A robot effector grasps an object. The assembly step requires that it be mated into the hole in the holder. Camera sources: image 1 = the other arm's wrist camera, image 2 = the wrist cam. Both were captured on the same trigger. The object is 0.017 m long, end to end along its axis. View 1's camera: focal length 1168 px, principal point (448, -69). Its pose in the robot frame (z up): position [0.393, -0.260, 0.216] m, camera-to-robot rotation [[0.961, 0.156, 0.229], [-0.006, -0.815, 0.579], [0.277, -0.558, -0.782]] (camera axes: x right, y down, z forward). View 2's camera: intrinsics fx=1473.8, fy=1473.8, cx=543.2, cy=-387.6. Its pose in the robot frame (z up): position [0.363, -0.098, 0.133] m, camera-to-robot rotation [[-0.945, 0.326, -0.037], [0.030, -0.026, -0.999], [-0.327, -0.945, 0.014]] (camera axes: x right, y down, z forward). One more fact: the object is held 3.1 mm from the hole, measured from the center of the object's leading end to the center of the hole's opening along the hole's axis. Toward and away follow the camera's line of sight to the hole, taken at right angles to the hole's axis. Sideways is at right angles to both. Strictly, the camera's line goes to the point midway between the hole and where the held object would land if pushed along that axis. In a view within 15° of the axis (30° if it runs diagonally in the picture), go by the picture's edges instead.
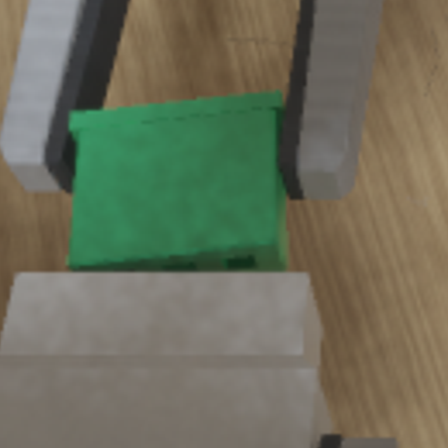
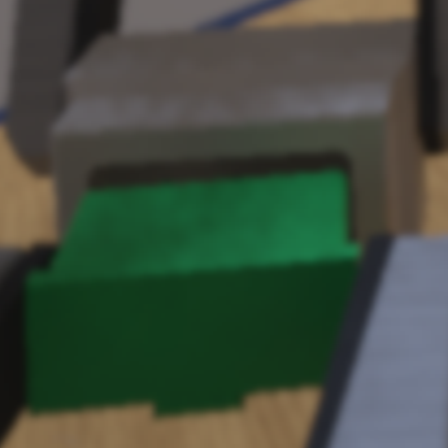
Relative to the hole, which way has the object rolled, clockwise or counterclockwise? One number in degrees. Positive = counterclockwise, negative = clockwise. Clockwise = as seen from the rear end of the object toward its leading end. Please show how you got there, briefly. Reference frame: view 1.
Across its leading end, its midline runs from (76, 282) to (283, 258)
Matched to the hole, that would run from (76, 281) to (283, 259)
So it's rolled about 1° clockwise
Answer: -1

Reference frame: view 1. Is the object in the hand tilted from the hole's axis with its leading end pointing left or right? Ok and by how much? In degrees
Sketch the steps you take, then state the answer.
Leading end at (180, 270)
10 mm back along its center line: (183, 179)
If it were straight, that would be at (193, 179)
The difference has a component of 10.4 px left
At about 9.51 px/mm, that's 10.4 / 9.51 = 1.1 mm
Its rear end leans asin(1.1 / 10) = 6° that way, so its leading end points right
Answer: 6° right

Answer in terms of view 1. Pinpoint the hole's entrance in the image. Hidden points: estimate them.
(177, 299)

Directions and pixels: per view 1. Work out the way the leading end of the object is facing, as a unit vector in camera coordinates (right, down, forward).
[0.11, 0.79, -0.60]

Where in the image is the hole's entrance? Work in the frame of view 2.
(222, 213)

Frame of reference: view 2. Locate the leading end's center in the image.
(216, 232)

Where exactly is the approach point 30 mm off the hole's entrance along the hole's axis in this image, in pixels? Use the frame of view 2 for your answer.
(129, 413)

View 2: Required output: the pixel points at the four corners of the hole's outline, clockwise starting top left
(86, 165), (351, 149), (357, 261), (92, 277)

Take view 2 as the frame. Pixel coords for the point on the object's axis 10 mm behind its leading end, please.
(205, 289)

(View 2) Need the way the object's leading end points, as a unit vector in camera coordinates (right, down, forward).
[-0.14, 0.00, 0.99]

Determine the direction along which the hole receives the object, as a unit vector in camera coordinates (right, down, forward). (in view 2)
[-0.03, -0.01, 1.00]

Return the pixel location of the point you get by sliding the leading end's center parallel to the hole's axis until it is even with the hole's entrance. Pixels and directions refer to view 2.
(224, 216)

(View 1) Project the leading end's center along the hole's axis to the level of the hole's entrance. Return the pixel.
(176, 300)

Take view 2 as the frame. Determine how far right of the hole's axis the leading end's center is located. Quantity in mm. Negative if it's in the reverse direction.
0.3
